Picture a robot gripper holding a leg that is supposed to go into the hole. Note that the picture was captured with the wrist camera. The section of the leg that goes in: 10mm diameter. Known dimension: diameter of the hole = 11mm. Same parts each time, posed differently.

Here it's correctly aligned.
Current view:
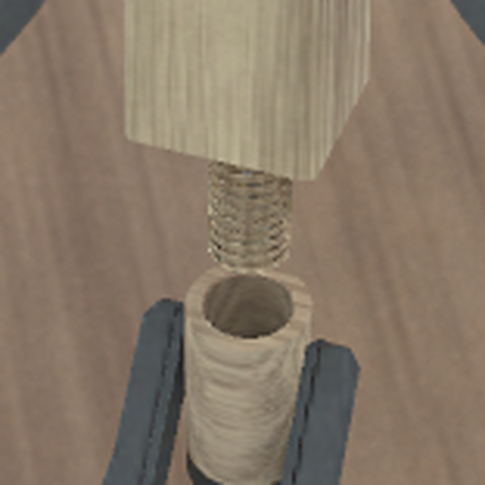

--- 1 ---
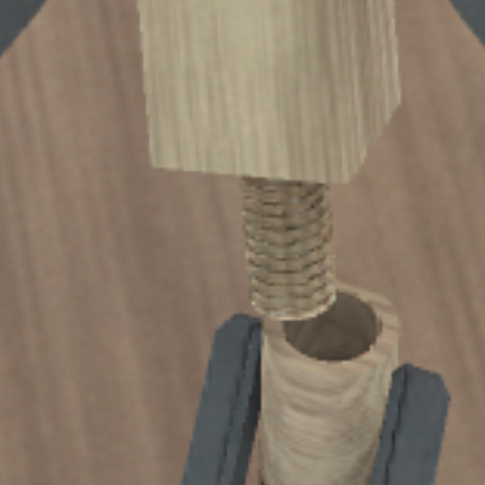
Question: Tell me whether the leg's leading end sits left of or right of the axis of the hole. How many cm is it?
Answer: left, 0.4 cm
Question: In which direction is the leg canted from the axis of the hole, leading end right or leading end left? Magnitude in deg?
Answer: right, 6°
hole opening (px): (330, 323)
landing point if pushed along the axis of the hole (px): (293, 320)
